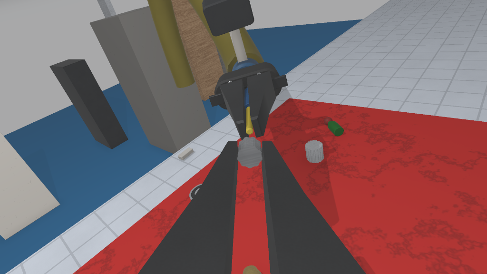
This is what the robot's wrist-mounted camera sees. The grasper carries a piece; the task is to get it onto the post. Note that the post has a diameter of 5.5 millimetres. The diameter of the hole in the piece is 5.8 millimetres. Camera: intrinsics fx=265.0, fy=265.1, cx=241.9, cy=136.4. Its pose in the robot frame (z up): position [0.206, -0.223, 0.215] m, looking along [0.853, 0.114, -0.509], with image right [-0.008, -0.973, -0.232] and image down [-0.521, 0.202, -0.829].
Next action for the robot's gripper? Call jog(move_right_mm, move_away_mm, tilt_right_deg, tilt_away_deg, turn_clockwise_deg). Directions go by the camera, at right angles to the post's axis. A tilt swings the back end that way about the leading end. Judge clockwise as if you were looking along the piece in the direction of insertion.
jog(0.0, 0.0, 0, 0, 0)
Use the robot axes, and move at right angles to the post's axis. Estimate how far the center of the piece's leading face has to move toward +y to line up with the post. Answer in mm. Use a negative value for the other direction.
0.0
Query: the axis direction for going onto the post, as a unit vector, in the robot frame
[0.99, 0.00, -0.12]
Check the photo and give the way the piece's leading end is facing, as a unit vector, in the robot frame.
[0.99, 0.00, -0.12]
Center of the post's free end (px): [249, 131]
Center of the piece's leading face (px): [249, 147]
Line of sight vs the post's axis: 24°
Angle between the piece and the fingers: 0°
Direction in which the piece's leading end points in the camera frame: [0.02, -0.42, 0.91]
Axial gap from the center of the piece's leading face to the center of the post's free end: 24.9 mm
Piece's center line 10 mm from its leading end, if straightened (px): [249, 154]
